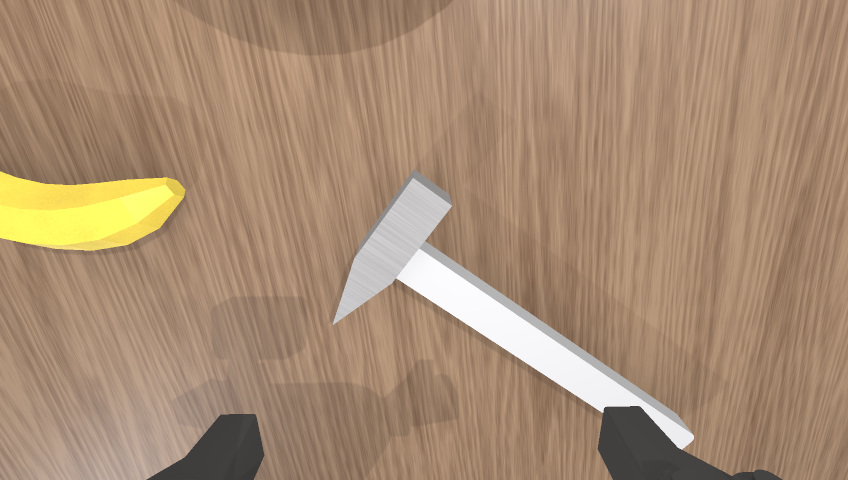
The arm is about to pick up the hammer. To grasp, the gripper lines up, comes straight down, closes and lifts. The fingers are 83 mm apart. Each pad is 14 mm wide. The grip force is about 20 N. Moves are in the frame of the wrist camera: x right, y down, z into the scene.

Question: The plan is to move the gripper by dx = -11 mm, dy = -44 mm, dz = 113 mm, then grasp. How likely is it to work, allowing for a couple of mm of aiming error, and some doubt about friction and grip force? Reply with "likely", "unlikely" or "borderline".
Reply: likely

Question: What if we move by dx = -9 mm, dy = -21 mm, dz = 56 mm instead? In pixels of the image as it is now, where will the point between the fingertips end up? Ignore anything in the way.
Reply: (405, 309)
